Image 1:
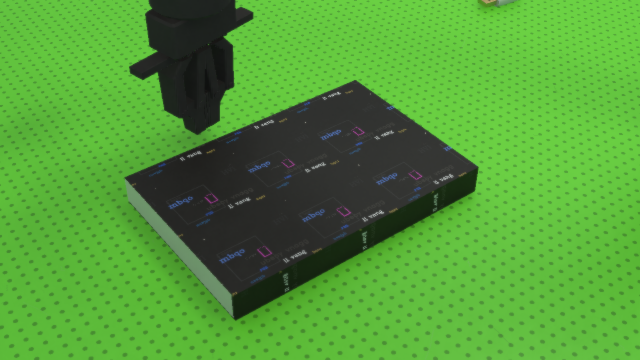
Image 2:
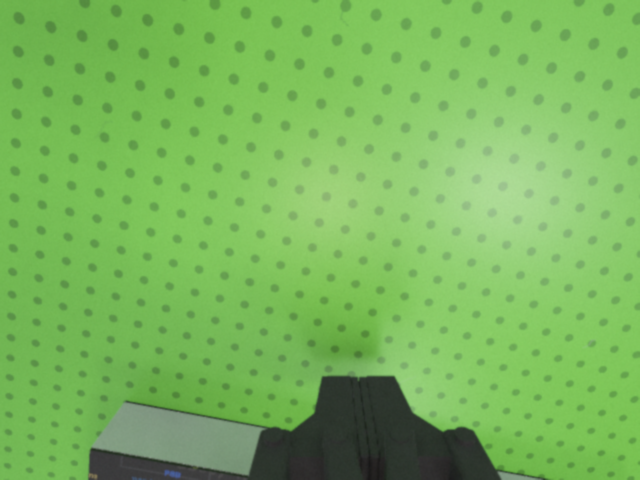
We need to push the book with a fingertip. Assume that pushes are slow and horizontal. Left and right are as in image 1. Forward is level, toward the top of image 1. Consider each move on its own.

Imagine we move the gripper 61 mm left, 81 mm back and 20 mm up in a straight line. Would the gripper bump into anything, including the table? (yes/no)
no

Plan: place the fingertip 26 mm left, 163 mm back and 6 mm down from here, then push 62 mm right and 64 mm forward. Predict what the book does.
It slides along with almost no turn.

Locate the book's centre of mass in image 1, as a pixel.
[303, 184]

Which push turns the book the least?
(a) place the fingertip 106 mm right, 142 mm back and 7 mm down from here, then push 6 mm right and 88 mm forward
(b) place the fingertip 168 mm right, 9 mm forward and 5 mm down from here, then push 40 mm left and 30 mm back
(b)

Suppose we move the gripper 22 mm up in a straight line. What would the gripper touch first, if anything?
Nothing

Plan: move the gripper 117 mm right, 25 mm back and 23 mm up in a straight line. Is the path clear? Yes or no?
No

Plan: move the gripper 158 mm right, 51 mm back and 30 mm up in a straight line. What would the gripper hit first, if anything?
The book
